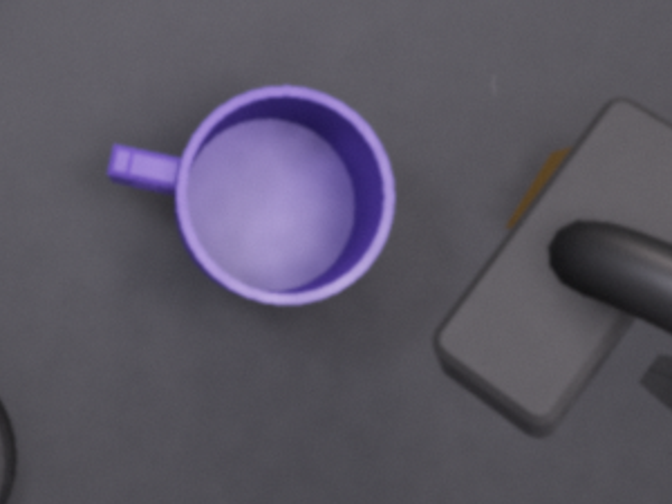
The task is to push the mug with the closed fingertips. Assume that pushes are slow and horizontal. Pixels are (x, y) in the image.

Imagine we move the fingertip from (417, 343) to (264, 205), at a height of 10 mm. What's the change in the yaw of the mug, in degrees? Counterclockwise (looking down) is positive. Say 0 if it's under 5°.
0
